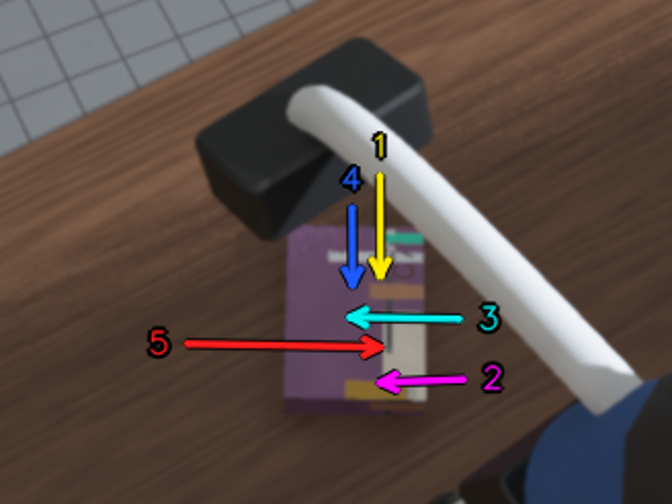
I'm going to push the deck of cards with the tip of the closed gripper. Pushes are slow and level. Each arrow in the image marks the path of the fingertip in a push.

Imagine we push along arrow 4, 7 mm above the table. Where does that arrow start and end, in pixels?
From (352, 207) to (352, 285)

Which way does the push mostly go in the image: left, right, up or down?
down

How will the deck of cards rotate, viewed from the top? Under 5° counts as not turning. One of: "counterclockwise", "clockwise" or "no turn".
no turn
